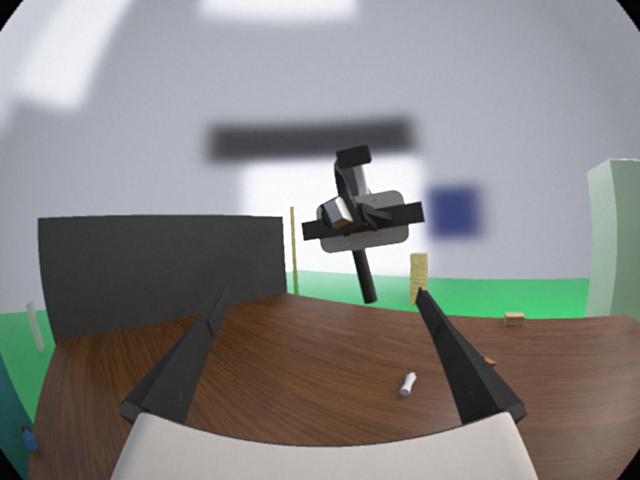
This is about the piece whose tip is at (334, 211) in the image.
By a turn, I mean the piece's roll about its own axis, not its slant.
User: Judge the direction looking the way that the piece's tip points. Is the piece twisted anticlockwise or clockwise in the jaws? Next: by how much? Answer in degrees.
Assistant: Clockwise, 16.6°
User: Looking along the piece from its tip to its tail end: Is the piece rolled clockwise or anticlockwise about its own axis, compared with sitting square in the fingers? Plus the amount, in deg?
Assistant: Anticlockwise, 16.6°
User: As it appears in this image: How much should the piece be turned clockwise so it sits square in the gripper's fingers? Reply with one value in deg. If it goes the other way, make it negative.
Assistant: 16.6
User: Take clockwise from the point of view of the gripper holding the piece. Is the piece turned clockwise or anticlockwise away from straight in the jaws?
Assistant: Clockwise
